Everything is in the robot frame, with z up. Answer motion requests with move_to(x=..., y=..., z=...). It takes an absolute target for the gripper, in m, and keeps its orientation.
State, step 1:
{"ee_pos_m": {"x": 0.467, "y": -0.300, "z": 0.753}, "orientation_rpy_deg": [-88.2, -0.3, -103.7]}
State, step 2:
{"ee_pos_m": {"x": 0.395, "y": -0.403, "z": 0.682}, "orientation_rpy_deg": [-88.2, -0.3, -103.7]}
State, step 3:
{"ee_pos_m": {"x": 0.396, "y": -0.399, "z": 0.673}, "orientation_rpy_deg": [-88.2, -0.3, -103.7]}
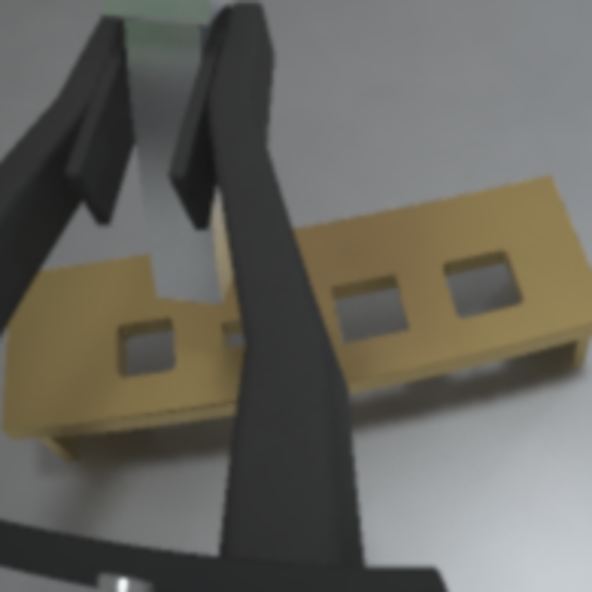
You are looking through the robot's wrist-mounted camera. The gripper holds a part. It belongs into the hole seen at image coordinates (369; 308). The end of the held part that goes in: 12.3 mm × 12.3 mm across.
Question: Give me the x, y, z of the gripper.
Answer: {"x": 0.396, "y": -0.399, "z": 0.673}
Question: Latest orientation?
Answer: [-88.2, -0.3, -103.7]
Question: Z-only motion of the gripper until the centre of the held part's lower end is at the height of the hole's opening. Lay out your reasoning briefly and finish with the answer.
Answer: Now at {"x": 0.396, "y": -0.399, "z": 0.673}
Move by {"x": 0.000, "y": 0.000, "z": -0.020}
x: 0.396 + 0.000 = 0.396
y: -0.399 + 0.000 = -0.399
z: 0.673 - 0.020 = 0.653
So: move_to(x=0.396, y=-0.399, z=0.653)
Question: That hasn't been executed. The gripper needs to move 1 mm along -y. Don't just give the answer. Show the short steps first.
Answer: Now at {"x": 0.396, "y": -0.399, "z": 0.673}
Move by {"x": 0.000, "y": -0.001, "z": 0.000}
x: 0.396 + 0.000 = 0.396
y: -0.399 - 0.001 = -0.400
z: 0.673 + 0.000 = 0.673
So: move_to(x=0.396, y=-0.400, z=0.673)
